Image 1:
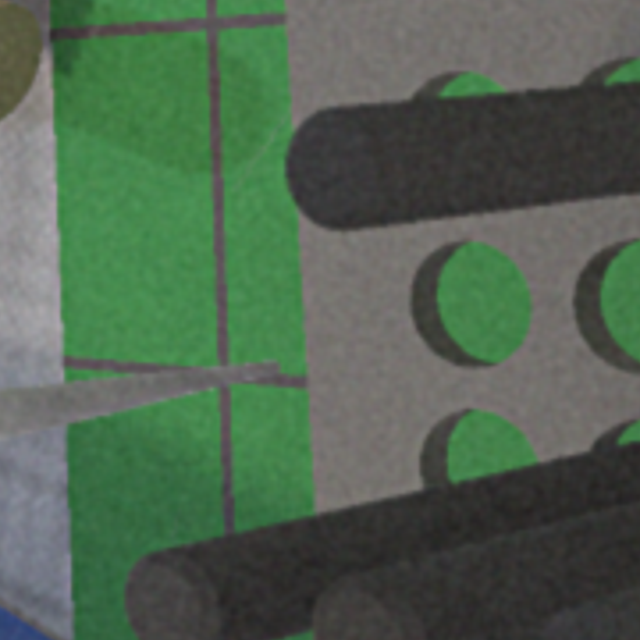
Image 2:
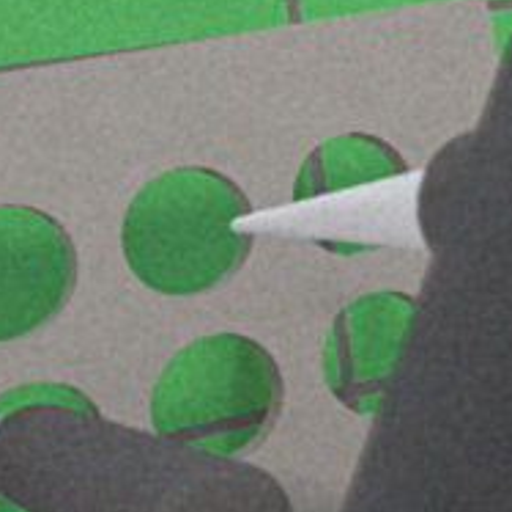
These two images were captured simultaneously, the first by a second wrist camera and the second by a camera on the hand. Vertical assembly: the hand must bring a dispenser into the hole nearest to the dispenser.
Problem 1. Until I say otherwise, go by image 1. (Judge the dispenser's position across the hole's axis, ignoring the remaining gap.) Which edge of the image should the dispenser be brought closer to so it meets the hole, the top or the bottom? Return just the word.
top

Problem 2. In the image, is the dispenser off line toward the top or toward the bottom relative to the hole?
Toward the bottom

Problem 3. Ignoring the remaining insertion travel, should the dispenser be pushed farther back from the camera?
No.

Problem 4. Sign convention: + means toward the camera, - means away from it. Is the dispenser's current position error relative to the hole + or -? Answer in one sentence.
The error is -.

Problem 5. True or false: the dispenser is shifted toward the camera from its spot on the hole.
False
